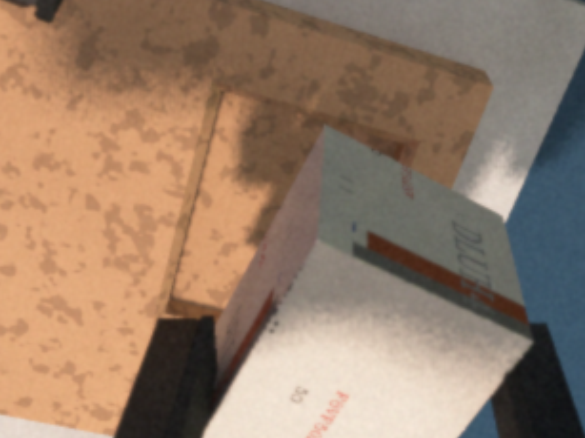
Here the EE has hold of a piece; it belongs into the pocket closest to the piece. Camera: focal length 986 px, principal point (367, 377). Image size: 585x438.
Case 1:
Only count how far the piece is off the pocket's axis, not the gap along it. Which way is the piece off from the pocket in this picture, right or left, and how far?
Right, 11.3 mm

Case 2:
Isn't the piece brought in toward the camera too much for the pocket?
Yes

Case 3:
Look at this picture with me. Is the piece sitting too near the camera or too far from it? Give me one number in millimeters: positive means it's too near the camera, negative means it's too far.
+3.0 mm

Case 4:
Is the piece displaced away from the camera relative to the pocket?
No

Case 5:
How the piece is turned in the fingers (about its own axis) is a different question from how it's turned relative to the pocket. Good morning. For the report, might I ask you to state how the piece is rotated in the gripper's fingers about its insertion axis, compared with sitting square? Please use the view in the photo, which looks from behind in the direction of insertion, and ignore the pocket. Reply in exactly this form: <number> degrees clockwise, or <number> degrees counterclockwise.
28 degrees clockwise

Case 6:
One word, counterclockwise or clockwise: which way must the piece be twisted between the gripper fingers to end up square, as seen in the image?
counterclockwise

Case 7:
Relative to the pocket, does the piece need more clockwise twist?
No.

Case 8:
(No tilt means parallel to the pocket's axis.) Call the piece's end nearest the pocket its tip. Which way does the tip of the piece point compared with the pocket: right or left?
Right
